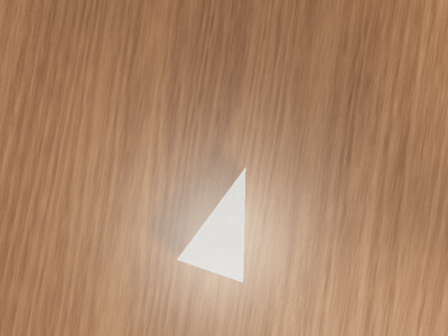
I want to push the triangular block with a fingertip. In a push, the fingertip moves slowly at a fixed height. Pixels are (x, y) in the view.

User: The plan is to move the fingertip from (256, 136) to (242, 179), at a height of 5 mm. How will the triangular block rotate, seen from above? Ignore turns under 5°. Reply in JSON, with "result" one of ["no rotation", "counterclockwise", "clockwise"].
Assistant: {"result": "no rotation"}

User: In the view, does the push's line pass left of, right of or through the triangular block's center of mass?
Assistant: Through it

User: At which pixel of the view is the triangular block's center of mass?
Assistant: (221, 236)

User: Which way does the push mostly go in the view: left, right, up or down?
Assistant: down
